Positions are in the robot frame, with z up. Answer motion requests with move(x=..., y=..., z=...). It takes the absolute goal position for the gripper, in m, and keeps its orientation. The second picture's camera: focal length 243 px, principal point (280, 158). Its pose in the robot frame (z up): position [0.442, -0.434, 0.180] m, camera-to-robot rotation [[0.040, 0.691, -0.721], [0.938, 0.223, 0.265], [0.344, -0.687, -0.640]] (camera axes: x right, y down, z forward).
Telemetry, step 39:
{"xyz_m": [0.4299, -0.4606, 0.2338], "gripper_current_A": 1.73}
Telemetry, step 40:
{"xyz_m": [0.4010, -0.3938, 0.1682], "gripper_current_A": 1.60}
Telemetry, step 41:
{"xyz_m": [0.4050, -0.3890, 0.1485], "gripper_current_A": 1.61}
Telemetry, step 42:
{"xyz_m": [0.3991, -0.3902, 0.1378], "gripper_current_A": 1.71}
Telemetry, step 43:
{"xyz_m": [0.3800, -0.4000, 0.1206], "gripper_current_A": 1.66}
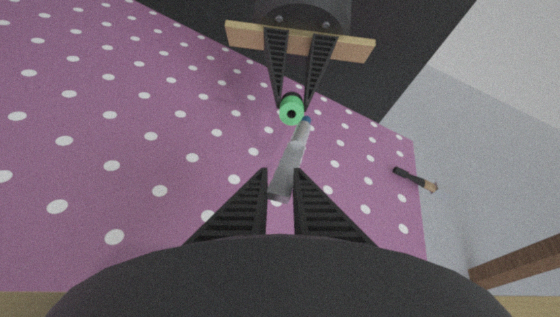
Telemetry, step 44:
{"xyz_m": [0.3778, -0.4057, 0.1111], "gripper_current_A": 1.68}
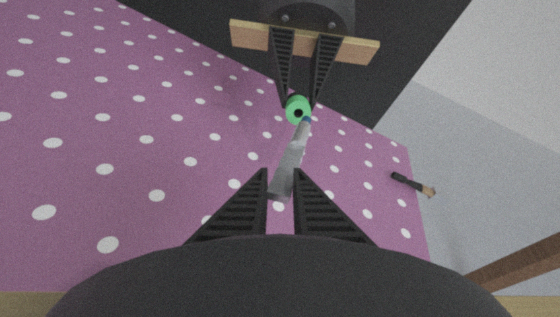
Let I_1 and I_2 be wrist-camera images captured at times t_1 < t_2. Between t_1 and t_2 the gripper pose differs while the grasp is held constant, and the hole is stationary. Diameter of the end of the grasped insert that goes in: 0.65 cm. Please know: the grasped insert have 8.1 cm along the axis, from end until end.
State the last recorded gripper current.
1.68 A
